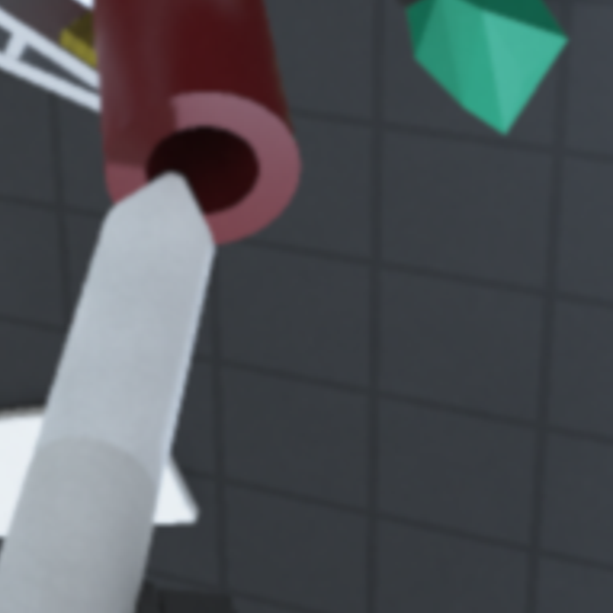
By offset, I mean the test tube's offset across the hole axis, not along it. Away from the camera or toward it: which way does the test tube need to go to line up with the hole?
away

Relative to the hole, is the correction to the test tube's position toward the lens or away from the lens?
Away from the lens

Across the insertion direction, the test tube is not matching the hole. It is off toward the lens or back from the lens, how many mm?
Toward the lens, 0.7 mm.

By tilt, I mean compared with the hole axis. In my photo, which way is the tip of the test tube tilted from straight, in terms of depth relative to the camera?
Away from the camera

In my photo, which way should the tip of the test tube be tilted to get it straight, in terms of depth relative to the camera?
Toward the camera

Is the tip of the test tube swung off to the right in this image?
Yes.

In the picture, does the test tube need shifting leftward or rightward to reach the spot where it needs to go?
It needs shifting rightward.
